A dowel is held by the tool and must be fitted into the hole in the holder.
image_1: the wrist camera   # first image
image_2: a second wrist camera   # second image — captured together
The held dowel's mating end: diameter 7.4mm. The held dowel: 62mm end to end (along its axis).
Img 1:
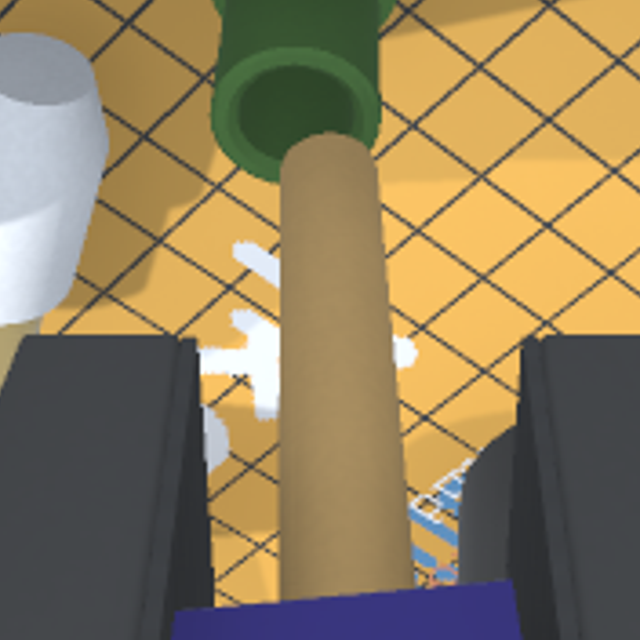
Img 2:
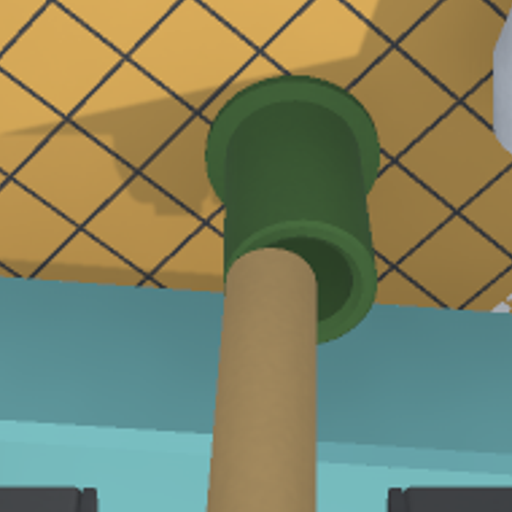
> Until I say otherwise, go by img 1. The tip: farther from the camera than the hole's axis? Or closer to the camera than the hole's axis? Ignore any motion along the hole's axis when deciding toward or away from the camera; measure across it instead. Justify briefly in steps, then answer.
Img 1: tip at (328, 174), hole at (295, 121)
Img 2: tip at (271, 284), hole at (300, 287)
Let g be the gap along the axis, d the offset away from img 1's camera, and s the offset to the right in img 1
s ≈ 2.7 mm
In img 1 it looks 3.8 mm out along the axis: 0.59 g + 0.81 d - 0.02 s = 3.8
In img 2 it looks -0.4 mm out along the axis: 0.58 g - 0.81 d - 0.1 s = -0.4
Solving: g = 3.2 mm, d = 2.4 mm
So: farther

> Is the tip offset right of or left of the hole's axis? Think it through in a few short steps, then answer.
Tip at (328, 174), hole at (295, 121)
Gap along the axis ≈ 3.2 mm
Pushed straight in, it lands at (329, 148)
Its miss has a component of 35.3 px right
Scale that way ≈ 12.97 px/mm
Offset = 35.3 / 12.97 = 2.7 mm
So: right

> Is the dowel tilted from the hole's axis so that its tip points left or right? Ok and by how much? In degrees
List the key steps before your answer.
Tip at (328, 174)
30 mm back along its center line: (341, 470)
If it were straight, that would be at (320, 488)
The difference has a component of 20.6 px right
At about 16.92 px/mm, that's 20.6 / 16.92 = 1.2 mm
Its tail end leans asin(1.2 / 30) = 2° that way, so its tip points left
So: 2° left

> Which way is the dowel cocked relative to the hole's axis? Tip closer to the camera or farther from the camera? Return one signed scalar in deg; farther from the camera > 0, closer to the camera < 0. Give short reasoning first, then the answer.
Tip at (328, 174)
30 mm back along its center line: (341, 470)
If it were straight, that would be at (320, 488)
The difference has a component of 17.8 px closer to the camera
At about 11.9 px/mm, that's 17.8 / 11.9 = 1.5 mm
Its tail end leans asin(1.5 / 30) = 3° that way, so its tip points farther from the camera
So: 3
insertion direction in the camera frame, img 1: [0.00, -0.49, 0.87]
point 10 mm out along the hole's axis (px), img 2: (305, 362)
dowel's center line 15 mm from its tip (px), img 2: (265, 411)
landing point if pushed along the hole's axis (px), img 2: (270, 262)

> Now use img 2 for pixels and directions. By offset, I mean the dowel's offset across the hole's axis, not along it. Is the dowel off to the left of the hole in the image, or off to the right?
It's off to the left.

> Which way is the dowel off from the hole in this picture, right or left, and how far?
Left, 2.5 mm

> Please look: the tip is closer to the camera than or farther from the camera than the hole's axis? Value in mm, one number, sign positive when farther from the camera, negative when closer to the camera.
-2.7

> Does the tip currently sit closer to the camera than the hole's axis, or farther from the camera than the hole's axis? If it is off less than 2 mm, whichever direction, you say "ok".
closer

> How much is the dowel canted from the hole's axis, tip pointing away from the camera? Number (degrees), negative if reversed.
-3
